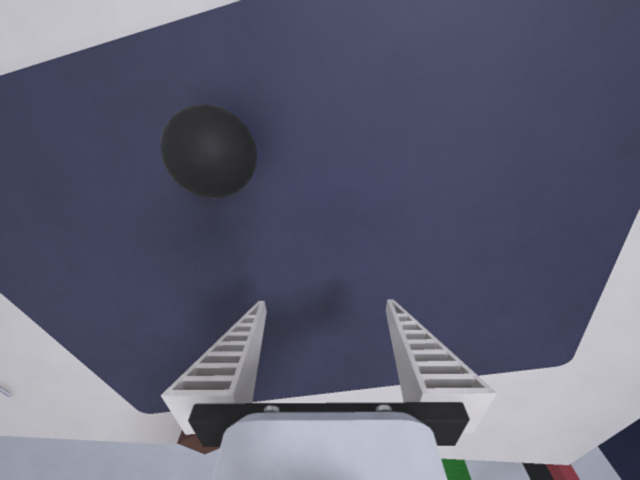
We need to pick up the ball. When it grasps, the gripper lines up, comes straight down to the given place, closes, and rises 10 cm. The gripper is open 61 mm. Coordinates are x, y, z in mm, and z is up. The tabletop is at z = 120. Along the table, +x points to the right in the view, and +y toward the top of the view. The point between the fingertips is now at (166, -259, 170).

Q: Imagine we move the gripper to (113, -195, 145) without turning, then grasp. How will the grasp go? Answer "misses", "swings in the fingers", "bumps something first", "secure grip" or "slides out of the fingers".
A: secure grip
